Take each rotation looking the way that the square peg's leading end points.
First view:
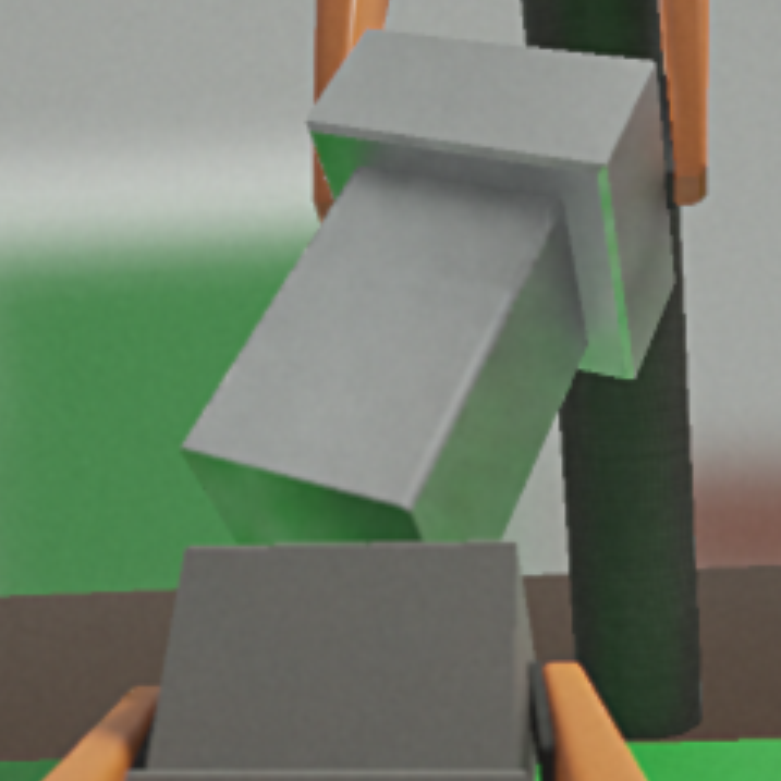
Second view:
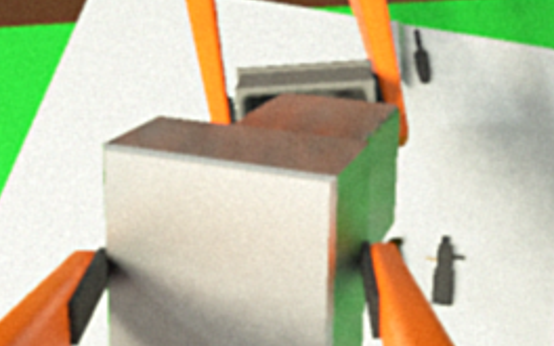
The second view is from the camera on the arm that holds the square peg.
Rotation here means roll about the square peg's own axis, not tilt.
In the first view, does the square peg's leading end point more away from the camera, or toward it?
Toward
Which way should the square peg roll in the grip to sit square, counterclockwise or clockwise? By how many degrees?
Counterclockwise, 3°
